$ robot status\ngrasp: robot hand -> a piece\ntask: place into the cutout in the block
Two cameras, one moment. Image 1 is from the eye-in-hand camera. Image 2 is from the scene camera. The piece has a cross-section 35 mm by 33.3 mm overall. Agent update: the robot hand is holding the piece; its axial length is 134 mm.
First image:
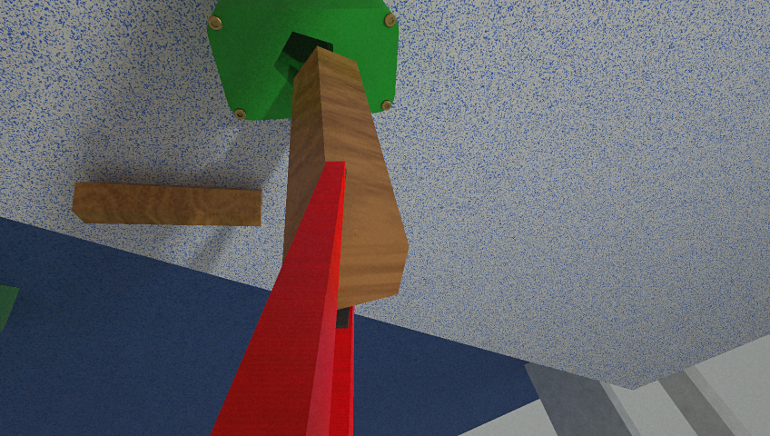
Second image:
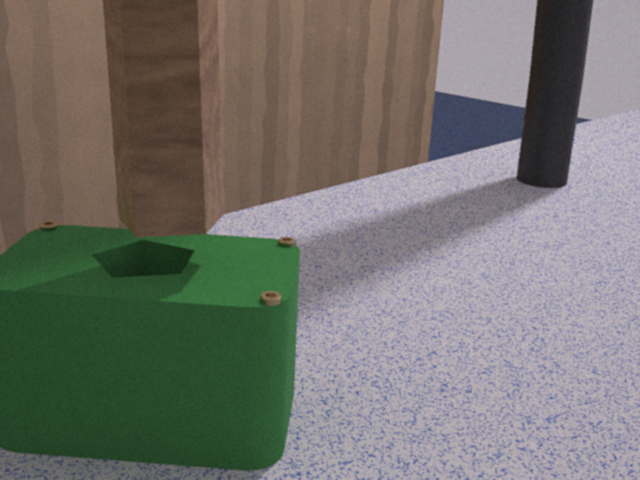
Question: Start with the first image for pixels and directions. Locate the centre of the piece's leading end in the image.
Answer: [328, 80]
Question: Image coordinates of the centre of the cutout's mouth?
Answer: [307, 65]
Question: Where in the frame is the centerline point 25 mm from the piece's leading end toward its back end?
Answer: [330, 100]
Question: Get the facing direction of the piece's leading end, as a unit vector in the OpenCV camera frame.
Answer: [-0.16, -0.68, 0.71]
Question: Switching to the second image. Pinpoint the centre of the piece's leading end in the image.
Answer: [171, 221]
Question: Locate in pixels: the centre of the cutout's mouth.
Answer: [144, 258]
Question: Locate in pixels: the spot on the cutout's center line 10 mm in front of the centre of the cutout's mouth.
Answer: [144, 231]
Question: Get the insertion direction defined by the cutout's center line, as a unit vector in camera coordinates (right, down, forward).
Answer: [-0.05, 0.94, 0.35]
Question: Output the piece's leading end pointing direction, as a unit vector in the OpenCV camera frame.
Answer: [-0.01, 0.95, 0.32]
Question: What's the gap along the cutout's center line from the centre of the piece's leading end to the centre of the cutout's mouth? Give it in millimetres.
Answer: 15 mm
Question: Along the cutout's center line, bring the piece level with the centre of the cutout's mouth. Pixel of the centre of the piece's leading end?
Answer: [172, 263]
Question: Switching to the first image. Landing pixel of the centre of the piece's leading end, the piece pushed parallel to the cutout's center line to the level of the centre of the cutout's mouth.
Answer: [326, 69]
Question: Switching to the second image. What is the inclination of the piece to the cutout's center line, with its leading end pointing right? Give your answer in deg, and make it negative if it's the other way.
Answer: 2
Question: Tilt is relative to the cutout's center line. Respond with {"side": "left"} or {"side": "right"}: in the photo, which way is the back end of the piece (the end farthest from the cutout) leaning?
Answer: {"side": "left"}
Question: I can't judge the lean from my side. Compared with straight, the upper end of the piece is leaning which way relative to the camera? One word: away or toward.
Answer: away
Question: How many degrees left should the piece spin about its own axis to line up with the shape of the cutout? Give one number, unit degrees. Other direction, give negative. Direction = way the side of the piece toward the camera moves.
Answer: -5
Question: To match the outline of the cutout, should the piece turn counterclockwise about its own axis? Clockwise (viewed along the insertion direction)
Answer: Yes
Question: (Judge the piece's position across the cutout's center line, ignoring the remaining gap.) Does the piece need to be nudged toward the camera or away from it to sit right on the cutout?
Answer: Away from it
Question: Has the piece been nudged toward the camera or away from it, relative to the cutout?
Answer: Toward it
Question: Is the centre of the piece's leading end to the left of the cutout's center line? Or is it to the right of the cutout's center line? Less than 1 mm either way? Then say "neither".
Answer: Right
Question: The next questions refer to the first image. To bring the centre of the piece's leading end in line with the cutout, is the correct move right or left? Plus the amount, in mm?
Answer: 10 mm left
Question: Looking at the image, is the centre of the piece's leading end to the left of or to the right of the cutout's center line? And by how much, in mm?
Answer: 10 mm right
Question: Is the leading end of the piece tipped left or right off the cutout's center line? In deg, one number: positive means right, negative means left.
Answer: 2
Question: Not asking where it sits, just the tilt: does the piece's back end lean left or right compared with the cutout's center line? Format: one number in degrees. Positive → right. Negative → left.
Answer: -2
